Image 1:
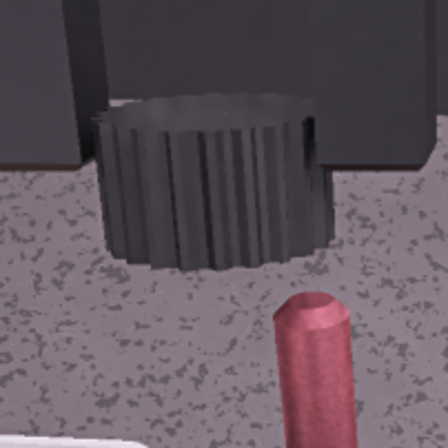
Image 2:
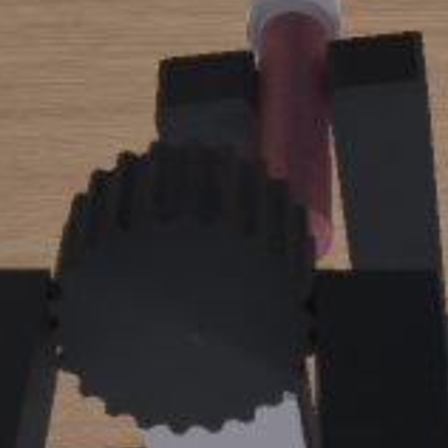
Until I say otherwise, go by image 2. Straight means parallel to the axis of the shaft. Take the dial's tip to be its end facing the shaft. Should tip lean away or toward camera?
toward
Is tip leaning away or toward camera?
away
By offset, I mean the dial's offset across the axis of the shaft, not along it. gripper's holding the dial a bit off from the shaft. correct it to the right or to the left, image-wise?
to the right
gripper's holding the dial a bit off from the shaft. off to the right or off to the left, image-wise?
to the left
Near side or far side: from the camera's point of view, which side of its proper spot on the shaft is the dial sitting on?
Near side
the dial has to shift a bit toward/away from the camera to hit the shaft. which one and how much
away, 3.5 mm
